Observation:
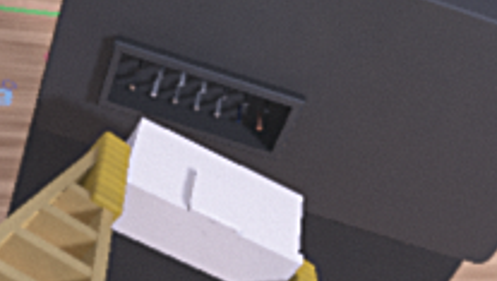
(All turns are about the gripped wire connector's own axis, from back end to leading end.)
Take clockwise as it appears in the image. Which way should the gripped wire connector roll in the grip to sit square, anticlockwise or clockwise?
Clockwise
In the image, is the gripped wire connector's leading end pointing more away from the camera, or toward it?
Away
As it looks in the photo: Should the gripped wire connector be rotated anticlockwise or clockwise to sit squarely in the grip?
Clockwise
